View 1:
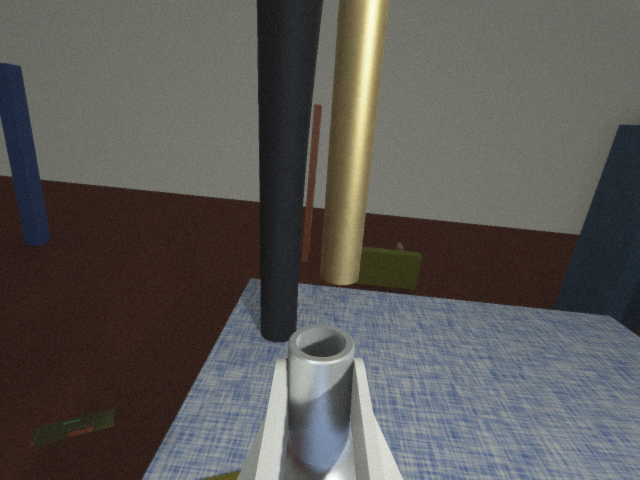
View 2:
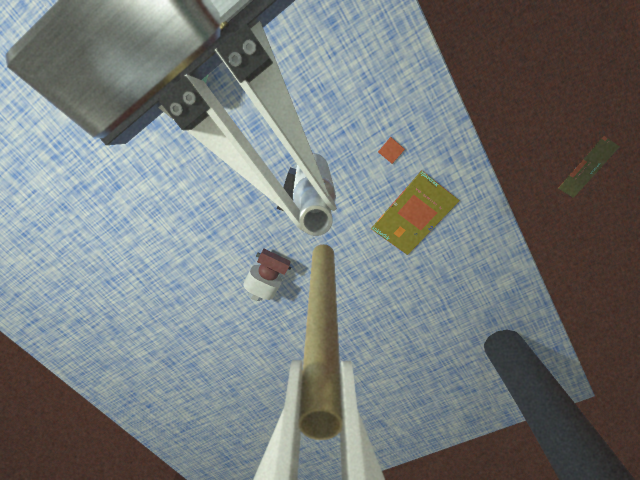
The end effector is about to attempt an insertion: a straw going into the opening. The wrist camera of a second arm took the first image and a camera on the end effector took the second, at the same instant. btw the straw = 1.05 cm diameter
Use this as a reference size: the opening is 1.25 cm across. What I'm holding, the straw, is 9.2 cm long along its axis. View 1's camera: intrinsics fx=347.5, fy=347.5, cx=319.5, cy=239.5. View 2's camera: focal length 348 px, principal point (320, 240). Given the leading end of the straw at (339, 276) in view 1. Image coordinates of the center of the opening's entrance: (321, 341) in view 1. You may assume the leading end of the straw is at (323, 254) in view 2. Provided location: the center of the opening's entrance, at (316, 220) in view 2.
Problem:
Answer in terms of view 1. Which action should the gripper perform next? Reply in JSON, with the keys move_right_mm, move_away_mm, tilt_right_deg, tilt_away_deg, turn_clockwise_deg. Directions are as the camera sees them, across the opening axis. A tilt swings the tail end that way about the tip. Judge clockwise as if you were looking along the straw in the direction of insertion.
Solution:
{"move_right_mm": -4.0, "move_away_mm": -12.0, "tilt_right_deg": -2, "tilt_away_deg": 2, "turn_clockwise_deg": 0}
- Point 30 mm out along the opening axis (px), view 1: (324, 225)
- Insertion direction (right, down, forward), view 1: [-0.02, 0.95, 0.31]
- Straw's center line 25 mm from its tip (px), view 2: (322, 280)
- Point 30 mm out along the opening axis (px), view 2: (317, 246)
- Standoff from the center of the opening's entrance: 12.6 mm
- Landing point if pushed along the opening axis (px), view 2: (322, 243)
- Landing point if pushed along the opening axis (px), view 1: (337, 317)
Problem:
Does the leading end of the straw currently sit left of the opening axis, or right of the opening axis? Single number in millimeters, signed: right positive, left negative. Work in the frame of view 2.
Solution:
2.2
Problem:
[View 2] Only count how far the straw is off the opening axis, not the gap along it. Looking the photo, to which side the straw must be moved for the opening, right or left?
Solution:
Left
